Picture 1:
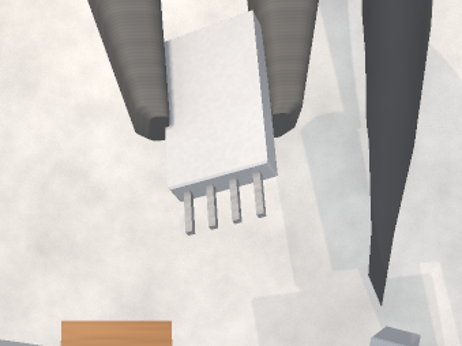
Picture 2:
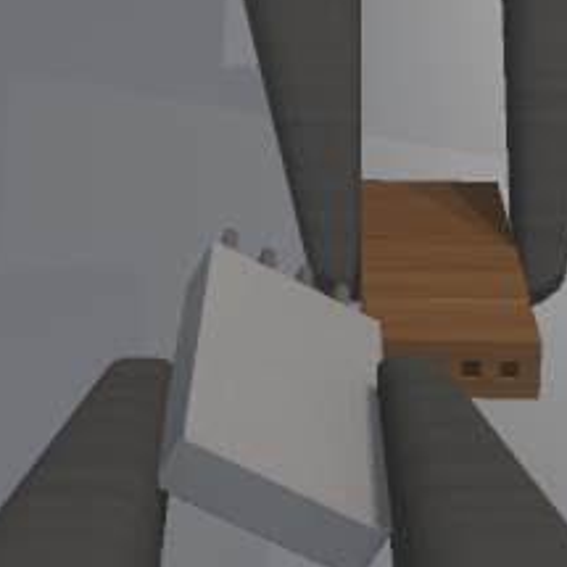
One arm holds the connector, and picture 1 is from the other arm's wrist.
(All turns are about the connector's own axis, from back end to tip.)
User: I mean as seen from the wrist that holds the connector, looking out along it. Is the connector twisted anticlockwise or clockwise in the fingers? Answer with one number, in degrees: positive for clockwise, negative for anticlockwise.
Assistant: 28
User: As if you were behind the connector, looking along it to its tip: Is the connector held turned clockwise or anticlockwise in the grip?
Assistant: clockwise
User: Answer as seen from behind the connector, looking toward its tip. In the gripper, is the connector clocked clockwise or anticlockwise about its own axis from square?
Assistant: clockwise
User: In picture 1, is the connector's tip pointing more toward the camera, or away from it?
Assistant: toward
